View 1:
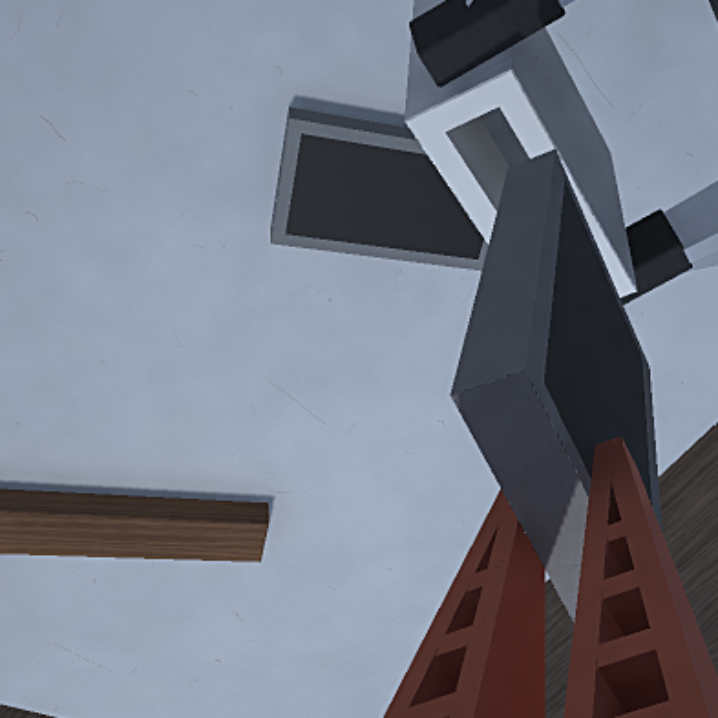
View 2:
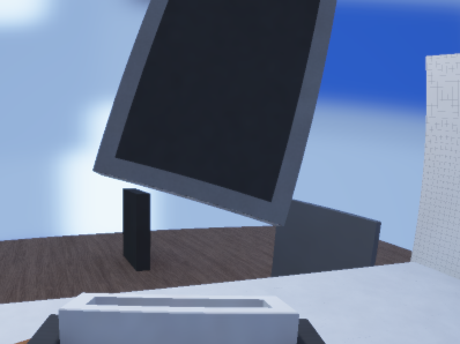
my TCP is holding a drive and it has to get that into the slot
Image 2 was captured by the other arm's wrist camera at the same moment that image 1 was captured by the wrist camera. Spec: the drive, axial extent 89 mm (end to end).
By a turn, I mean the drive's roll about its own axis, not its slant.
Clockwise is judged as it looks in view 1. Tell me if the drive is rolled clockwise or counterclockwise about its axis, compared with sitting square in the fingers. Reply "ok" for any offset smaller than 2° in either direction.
clockwise

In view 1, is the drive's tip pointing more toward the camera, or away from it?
away
